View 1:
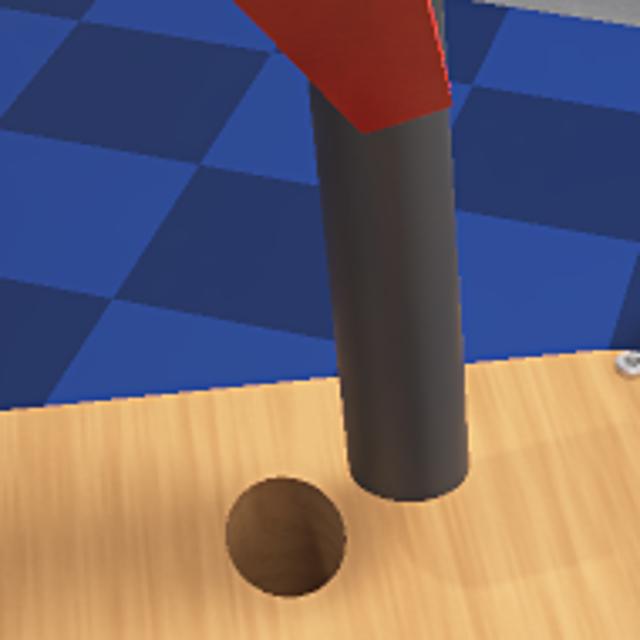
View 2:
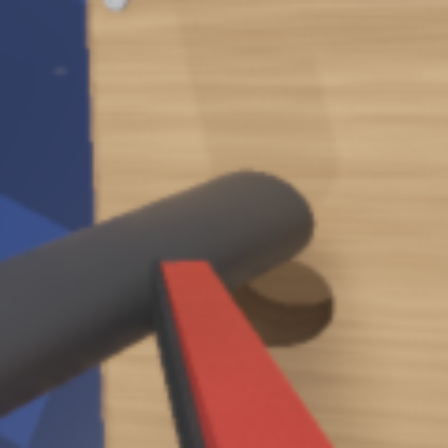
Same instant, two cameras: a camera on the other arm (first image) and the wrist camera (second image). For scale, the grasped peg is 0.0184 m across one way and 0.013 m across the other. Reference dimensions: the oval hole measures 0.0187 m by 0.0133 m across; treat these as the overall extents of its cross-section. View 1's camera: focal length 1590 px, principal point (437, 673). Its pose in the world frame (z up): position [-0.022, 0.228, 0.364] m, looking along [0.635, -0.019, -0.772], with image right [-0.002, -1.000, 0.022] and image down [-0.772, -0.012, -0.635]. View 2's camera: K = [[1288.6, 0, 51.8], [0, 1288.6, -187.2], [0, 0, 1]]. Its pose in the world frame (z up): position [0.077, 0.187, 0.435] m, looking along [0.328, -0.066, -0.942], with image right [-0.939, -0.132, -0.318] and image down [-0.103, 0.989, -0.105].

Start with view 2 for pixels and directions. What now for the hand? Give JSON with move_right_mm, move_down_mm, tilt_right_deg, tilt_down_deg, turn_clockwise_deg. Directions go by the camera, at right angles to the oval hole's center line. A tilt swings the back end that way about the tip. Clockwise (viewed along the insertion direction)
{"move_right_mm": 0.6, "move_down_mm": 13.7, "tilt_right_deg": 17, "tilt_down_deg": -3, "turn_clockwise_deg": 0}
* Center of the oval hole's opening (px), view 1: (285, 535)
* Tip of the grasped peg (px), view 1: (408, 462)
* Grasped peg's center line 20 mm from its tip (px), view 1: (393, 283)
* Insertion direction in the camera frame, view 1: [-0.02, 0.63, 0.77]
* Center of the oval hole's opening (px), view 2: (270, 300)
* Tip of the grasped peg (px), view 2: (254, 216)
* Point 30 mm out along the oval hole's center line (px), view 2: (233, 360)
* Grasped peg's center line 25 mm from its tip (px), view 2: (166, 257)
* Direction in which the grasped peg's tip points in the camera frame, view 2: [0.58, 0.05, 0.82]
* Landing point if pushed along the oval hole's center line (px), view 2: (264, 205)
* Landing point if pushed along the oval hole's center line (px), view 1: (407, 520)
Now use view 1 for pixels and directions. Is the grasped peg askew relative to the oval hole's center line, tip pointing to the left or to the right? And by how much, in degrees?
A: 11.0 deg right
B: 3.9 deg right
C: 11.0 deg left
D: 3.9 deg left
B
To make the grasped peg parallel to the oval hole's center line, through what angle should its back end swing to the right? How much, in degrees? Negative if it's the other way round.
3.9
